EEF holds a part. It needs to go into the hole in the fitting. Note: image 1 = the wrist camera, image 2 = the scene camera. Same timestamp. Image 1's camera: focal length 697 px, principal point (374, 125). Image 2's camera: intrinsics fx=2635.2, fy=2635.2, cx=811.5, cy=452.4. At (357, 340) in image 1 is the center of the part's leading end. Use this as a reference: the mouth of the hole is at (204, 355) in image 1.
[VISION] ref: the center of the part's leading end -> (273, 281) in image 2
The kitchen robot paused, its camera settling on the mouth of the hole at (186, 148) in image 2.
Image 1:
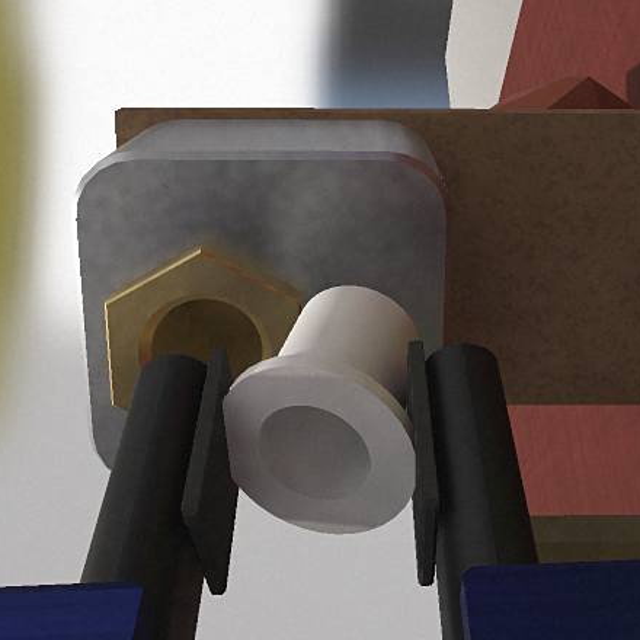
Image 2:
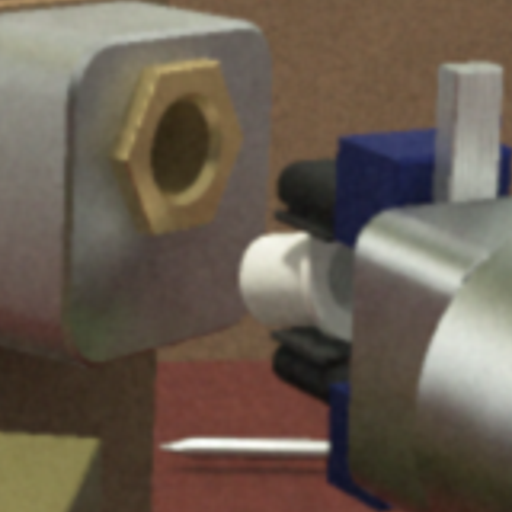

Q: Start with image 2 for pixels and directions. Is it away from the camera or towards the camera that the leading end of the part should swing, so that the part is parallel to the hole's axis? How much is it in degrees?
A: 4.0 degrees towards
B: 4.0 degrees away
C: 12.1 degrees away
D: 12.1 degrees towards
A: D

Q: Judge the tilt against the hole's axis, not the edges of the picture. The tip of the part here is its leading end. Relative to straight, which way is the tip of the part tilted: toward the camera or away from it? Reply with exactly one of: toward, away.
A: away

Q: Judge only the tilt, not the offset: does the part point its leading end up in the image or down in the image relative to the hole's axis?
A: down

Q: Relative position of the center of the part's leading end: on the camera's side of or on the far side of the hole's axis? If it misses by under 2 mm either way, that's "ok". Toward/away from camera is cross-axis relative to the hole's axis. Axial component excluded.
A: far side

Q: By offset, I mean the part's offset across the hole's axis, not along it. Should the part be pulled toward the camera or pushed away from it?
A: pulled
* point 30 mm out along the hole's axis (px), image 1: (151, 482)
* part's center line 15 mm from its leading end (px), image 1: (328, 415)
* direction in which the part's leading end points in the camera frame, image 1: [0.22, -0.33, 0.92]
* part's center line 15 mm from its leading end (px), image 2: (329, 279)
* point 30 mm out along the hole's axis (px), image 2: (316, 175)
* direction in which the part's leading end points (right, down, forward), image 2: [-0.83, -0.01, 0.56]
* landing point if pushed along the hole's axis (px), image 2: (214, 268)
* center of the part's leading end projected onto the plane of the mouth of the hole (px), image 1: (358, 296)

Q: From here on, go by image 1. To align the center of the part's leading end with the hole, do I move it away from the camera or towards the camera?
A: away

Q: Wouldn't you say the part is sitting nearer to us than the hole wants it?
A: Yes
